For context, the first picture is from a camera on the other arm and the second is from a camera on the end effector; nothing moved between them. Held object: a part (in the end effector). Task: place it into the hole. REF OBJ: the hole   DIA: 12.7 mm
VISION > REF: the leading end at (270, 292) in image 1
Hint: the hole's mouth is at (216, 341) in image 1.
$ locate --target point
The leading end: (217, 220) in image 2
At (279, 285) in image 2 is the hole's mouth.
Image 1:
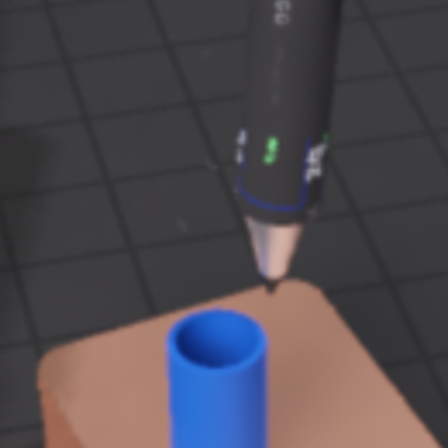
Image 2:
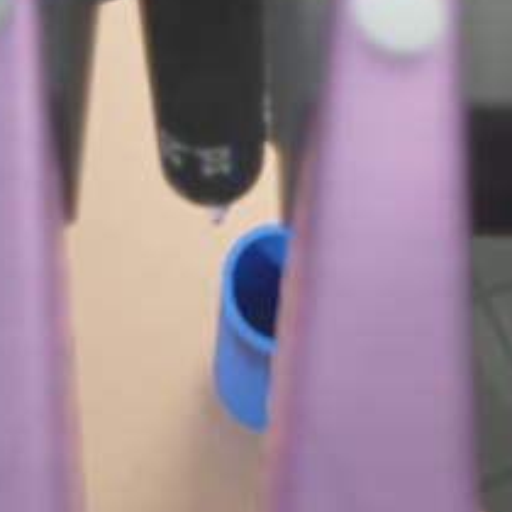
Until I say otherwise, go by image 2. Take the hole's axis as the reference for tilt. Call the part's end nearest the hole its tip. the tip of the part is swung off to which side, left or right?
right
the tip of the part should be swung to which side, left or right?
left
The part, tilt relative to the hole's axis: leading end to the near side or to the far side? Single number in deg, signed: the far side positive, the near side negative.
1
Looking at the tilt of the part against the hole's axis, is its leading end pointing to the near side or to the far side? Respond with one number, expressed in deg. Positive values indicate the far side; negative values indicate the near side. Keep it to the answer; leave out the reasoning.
1
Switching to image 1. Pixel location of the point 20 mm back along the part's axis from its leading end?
(280, 180)
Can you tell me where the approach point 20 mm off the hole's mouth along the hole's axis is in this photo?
(213, 235)
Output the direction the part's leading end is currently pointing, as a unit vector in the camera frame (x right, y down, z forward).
[-0.07, 0.69, 0.72]
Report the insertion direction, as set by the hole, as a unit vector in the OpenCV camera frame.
[0.00, 0.69, 0.72]
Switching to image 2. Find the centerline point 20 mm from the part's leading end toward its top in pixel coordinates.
(211, 136)
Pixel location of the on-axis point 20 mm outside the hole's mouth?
(293, 211)
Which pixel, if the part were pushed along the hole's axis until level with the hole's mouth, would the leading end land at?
(213, 262)
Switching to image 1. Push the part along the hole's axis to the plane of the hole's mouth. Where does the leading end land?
(270, 353)
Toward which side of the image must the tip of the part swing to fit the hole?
Right
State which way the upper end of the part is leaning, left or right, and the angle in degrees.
Right, 4 degrees
